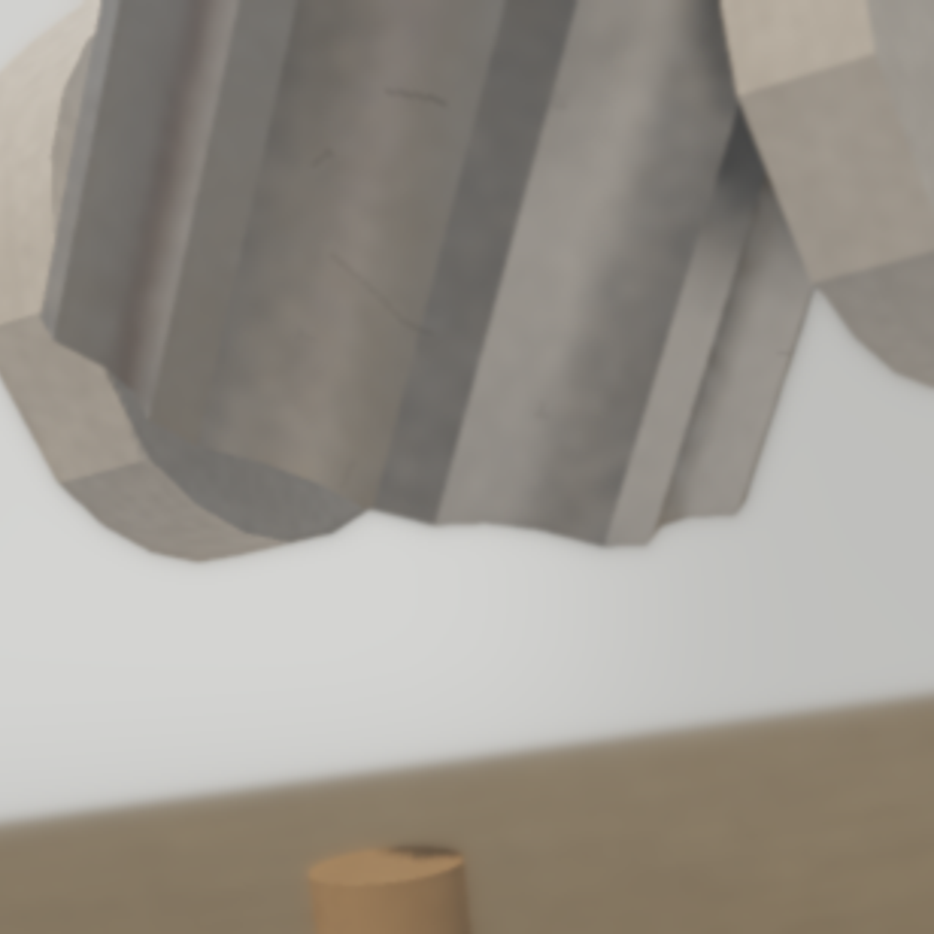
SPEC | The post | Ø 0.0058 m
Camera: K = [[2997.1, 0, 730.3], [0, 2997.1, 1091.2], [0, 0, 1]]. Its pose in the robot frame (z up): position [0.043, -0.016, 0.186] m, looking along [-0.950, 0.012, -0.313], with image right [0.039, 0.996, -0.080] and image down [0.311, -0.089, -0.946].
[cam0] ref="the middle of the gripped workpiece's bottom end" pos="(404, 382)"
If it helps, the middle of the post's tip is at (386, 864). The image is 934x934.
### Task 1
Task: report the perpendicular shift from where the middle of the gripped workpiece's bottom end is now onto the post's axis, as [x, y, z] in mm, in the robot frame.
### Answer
[2.0, -2.5, 0.0]

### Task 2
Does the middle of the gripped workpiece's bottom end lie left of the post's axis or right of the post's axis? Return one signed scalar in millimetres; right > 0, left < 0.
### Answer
+2.6

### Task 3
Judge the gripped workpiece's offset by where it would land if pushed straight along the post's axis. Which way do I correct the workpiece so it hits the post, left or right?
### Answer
left

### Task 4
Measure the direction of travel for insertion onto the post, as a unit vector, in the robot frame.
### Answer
[0.00, 0.00, -1.00]

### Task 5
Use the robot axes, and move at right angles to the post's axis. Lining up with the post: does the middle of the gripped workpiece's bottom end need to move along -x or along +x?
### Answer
+x

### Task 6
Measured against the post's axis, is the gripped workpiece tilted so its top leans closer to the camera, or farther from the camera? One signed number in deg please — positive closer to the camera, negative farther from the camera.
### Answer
+16.0

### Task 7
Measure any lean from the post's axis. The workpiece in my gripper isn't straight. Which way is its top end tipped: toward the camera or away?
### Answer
Toward the camera.

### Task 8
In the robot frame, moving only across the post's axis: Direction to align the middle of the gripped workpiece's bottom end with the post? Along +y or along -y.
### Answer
-y

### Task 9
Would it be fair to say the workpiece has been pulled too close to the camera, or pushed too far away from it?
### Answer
pushed

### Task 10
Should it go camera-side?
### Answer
Yes.

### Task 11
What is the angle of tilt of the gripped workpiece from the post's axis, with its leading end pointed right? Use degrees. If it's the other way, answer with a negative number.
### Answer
-19.9
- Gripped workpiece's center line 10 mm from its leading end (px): (476, 104)
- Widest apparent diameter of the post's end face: 158 px
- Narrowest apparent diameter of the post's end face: 37 px
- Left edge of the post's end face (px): (306, 872)
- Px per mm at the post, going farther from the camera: 6.3
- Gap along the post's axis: 16.8 mm
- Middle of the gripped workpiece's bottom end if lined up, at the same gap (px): (329, 393)
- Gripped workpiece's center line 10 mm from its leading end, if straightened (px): (370, 84)
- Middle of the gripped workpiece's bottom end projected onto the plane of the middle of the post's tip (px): (456, 845)
